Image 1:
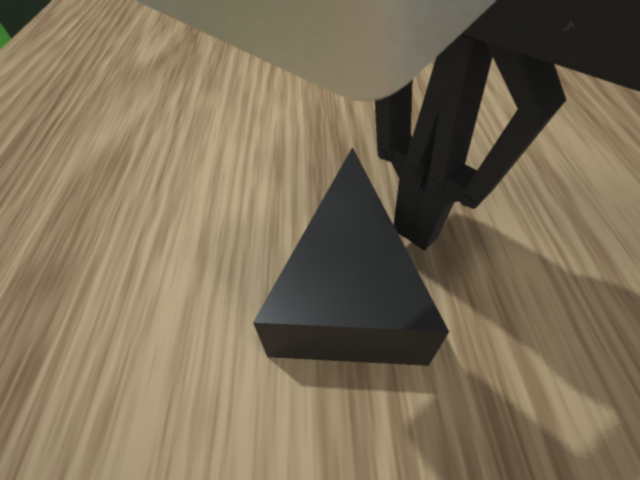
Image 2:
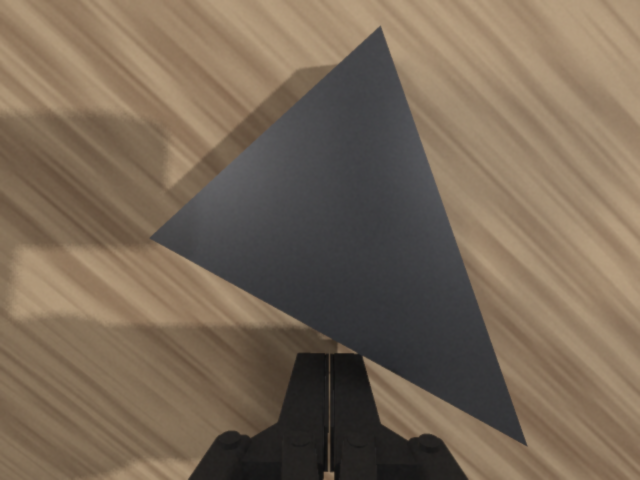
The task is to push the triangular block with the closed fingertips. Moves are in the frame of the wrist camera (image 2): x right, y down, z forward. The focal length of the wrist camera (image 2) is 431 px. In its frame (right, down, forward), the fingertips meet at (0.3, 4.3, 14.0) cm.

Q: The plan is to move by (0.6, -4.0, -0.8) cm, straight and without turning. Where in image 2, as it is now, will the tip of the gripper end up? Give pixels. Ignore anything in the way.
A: (349, 247)

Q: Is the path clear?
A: No.
